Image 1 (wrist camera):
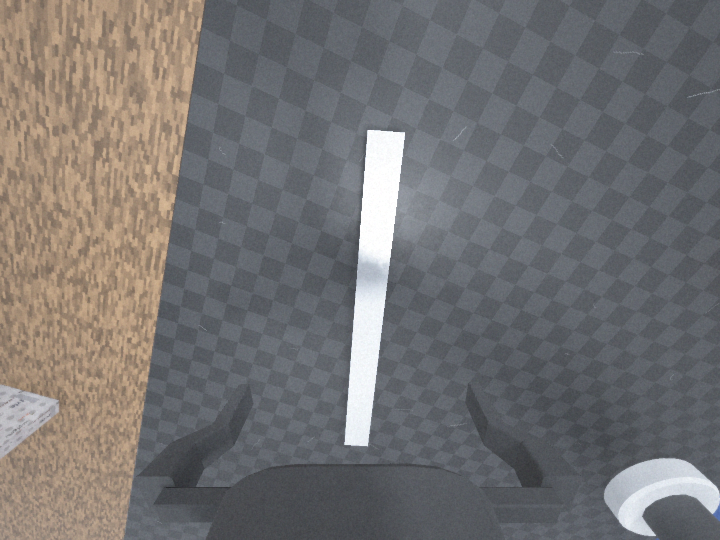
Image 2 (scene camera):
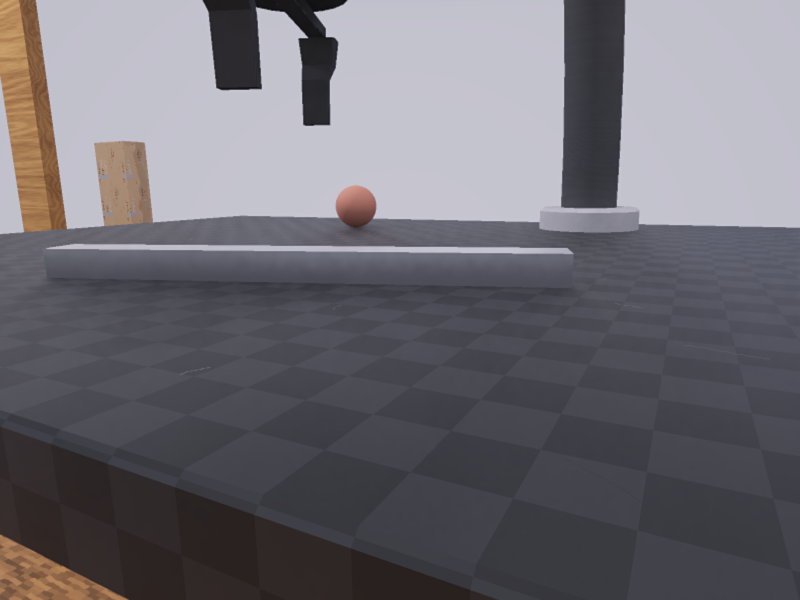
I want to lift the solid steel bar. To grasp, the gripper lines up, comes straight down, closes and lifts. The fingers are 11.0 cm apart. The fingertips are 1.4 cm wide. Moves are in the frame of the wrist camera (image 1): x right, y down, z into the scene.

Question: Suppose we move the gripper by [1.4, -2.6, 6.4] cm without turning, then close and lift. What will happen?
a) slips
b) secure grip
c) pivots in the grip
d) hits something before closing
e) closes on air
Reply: b

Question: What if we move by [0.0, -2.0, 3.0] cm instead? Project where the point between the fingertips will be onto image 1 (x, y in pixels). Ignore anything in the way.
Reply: [358, 339]

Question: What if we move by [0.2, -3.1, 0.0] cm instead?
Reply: [362, 332]

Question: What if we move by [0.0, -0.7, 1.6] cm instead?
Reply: [358, 368]
